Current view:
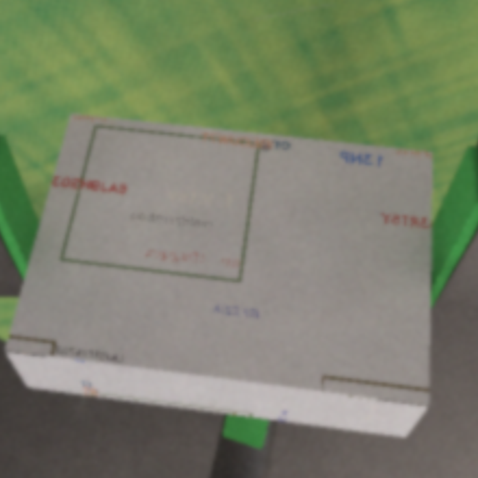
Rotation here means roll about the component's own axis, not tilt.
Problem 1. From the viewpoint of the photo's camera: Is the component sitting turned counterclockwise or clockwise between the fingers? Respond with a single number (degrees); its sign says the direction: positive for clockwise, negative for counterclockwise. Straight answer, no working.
+6

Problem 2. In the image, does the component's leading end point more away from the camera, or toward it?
away
